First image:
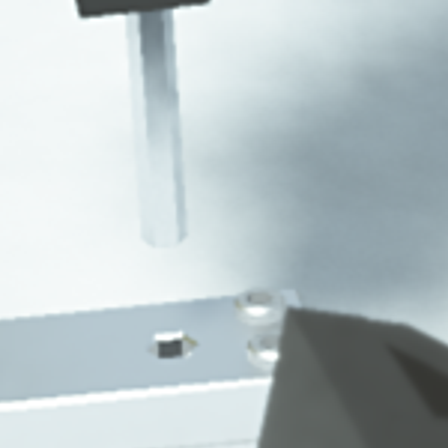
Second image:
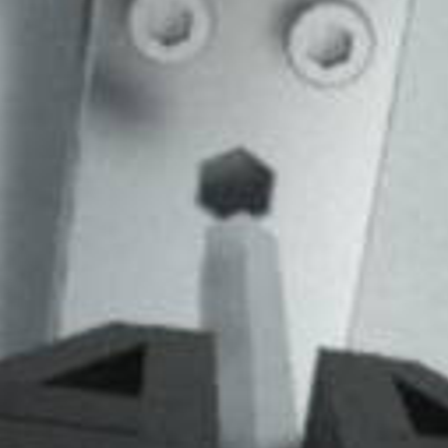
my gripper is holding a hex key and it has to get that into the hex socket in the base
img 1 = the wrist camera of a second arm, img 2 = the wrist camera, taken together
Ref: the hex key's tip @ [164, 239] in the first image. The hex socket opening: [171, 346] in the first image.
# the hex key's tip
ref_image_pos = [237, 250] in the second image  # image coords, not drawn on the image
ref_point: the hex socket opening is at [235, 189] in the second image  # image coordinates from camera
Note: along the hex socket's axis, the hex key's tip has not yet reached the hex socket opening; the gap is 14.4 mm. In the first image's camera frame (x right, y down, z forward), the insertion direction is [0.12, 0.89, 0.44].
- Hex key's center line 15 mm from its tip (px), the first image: [156, 123]
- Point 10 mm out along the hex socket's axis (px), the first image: [166, 273]
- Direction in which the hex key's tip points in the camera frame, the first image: [0.12, 0.89, 0.44]
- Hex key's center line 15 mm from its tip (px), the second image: [241, 335]
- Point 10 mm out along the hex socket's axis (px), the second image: [237, 231]
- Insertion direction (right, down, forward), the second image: [0.03, -0.36, 0.93]
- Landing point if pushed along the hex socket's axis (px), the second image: [235, 188]
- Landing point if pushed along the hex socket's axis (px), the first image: [171, 345]
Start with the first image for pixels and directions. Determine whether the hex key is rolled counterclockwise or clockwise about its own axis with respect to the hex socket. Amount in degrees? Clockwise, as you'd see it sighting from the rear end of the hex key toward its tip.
0°
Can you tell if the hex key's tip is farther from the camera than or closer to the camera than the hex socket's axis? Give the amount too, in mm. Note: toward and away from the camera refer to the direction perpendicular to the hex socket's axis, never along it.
0.0 mm
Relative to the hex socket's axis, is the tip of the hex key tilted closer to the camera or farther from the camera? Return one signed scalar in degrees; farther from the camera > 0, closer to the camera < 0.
0
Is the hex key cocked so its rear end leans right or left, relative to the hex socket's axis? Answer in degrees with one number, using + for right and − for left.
0
